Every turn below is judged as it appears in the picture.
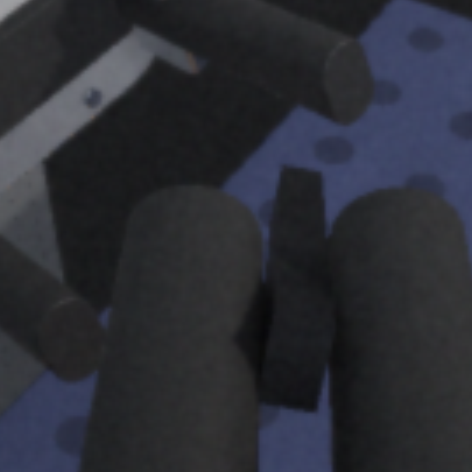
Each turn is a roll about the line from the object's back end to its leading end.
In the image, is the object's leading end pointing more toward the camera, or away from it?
Away
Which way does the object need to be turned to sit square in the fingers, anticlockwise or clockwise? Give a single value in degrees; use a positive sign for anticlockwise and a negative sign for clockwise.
10.9
